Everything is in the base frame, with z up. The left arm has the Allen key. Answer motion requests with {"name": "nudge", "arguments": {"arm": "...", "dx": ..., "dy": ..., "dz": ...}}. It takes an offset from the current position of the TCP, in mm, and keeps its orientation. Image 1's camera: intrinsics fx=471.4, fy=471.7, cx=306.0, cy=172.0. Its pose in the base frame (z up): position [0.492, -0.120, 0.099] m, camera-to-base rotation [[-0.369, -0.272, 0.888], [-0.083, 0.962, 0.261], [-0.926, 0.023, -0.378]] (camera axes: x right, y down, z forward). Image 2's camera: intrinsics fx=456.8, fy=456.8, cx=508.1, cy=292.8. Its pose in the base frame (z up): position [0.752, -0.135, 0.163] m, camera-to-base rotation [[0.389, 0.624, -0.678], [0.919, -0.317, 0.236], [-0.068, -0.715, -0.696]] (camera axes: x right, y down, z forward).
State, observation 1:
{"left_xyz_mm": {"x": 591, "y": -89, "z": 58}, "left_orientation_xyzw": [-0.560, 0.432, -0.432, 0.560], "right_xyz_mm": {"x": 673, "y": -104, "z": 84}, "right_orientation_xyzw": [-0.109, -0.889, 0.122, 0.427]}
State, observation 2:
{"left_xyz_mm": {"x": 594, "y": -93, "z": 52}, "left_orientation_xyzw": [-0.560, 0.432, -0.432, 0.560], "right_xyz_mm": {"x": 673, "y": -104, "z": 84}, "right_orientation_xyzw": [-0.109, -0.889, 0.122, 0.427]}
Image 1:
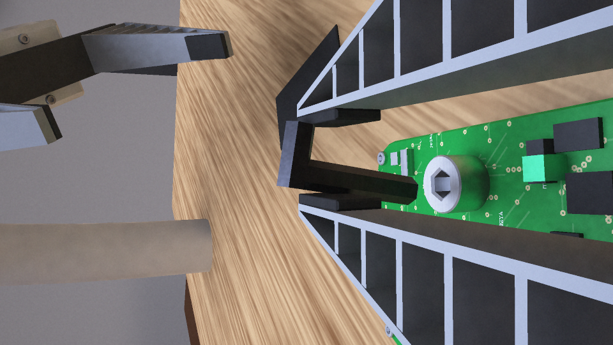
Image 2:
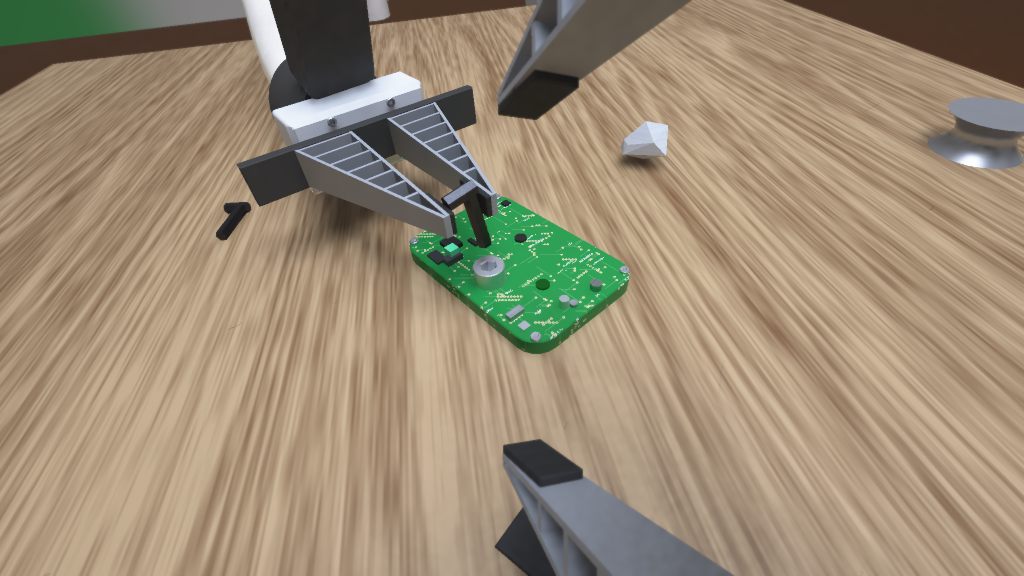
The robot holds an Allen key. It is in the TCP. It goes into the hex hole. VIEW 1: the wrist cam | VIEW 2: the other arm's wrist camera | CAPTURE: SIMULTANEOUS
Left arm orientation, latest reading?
[-0.560, 0.432, -0.432, 0.560]
